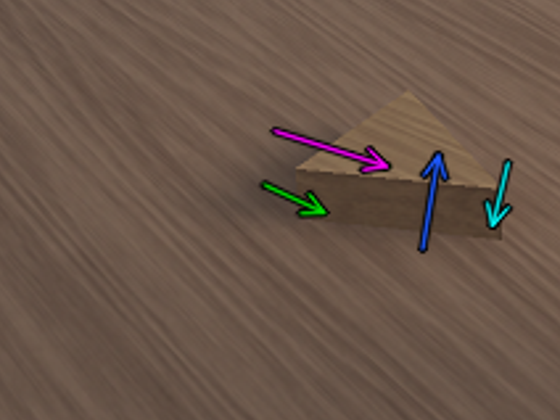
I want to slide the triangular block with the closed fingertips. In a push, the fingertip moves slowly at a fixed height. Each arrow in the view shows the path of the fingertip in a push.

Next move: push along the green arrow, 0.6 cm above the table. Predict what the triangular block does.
It slides, and turns counterclockwise by about 20° (seen from above).
